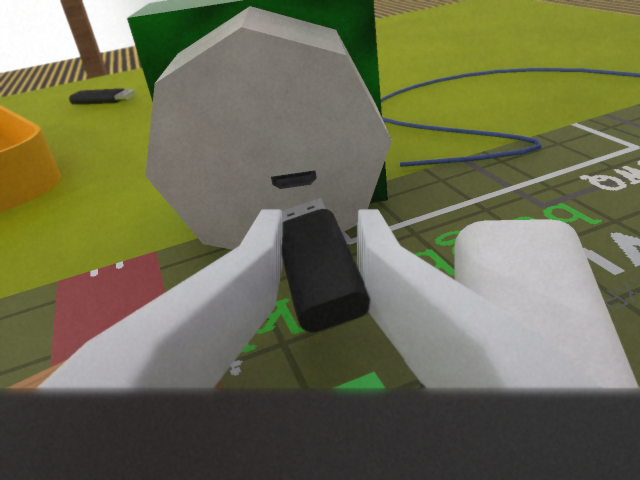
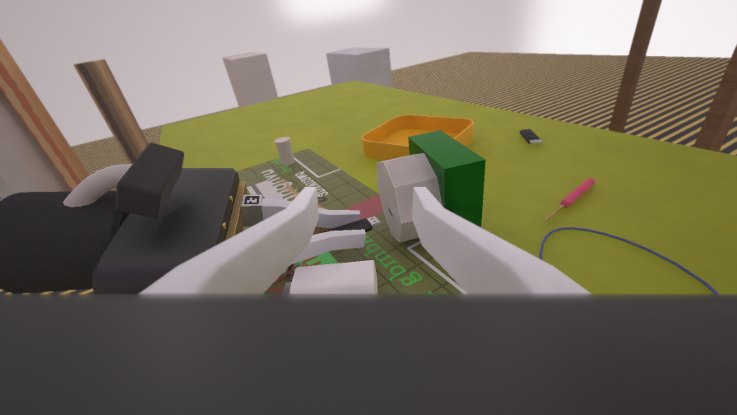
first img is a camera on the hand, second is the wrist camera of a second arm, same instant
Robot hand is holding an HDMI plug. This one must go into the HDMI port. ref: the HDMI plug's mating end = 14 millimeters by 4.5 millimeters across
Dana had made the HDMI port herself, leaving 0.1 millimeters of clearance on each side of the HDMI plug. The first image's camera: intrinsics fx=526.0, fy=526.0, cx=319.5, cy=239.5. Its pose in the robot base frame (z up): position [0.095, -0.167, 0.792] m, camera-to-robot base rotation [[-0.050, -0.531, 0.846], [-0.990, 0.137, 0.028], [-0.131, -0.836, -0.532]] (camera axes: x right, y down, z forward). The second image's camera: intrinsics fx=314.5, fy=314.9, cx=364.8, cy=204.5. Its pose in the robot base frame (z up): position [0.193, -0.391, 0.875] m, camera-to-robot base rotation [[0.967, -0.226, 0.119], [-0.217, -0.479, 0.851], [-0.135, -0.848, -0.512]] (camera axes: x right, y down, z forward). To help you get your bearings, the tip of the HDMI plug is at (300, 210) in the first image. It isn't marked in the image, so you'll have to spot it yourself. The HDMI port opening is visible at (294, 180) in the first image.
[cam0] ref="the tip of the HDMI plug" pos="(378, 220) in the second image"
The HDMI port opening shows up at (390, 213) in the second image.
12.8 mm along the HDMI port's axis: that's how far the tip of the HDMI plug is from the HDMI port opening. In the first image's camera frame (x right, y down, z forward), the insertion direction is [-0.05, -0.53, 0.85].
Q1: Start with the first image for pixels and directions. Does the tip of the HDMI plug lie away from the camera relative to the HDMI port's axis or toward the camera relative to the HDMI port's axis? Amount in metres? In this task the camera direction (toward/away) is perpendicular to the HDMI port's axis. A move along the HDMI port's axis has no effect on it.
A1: 0.004 m away

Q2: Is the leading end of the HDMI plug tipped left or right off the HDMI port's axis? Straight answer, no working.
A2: left

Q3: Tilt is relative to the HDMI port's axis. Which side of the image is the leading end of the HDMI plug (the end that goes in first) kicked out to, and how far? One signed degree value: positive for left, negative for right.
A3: 8°

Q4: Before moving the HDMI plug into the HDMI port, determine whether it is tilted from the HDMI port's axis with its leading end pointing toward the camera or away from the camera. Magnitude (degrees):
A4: 1 degree away

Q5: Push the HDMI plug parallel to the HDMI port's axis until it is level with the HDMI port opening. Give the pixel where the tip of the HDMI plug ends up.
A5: (300, 191)

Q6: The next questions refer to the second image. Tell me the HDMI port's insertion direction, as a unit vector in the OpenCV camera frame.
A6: [0.97, -0.23, 0.12]

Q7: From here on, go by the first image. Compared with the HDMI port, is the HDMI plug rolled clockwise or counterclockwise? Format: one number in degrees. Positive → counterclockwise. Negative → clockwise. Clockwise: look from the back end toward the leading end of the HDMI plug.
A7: +8

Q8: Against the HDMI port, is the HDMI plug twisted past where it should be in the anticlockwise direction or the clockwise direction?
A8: anticlockwise

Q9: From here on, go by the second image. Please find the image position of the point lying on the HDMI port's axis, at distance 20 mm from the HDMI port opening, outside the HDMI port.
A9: (369, 218)

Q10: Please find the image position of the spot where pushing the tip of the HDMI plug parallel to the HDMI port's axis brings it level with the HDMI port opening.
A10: (391, 217)

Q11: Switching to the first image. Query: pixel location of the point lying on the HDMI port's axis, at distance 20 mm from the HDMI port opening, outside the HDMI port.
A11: (294, 210)

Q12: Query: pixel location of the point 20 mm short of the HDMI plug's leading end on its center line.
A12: (312, 244)
